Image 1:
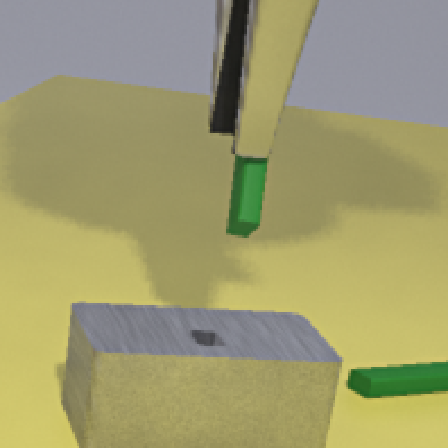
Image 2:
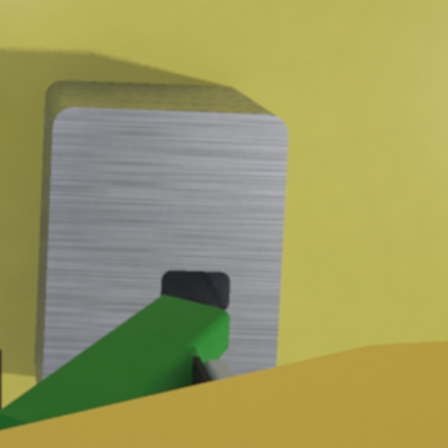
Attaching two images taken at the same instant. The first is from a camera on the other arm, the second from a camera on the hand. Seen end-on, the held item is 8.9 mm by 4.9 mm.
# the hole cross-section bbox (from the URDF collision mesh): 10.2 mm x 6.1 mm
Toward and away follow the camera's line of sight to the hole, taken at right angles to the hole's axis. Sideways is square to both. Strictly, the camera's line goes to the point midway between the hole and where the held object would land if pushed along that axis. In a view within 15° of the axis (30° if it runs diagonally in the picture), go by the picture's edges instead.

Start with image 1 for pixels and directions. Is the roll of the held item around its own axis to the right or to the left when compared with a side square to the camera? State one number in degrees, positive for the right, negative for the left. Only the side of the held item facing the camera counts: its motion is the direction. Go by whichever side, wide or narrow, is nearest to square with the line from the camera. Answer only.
+16
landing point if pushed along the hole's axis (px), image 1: (226, 331)
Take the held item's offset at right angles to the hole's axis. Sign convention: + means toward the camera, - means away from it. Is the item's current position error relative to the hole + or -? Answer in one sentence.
The error is -.
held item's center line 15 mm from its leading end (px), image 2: (146, 363)
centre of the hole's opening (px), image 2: (195, 291)
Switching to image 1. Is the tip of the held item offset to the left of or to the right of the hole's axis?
right
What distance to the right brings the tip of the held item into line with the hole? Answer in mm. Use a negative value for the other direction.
-4
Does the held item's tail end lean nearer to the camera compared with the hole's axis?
no
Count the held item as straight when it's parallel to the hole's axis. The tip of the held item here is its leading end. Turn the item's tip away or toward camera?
away
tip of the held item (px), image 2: (192, 322)
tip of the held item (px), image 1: (243, 228)
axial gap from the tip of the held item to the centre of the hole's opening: 21 mm
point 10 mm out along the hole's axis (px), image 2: (213, 324)
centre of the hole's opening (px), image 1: (207, 338)
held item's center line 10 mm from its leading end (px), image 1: (248, 180)
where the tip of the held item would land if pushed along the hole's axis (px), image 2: (158, 253)
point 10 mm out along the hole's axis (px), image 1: (214, 290)
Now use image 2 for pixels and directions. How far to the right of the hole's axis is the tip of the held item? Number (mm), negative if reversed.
-2
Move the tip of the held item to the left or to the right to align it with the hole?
right
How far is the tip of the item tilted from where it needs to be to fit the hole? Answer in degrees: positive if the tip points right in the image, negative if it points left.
+24°
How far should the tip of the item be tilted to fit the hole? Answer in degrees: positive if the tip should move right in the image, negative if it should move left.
-24°
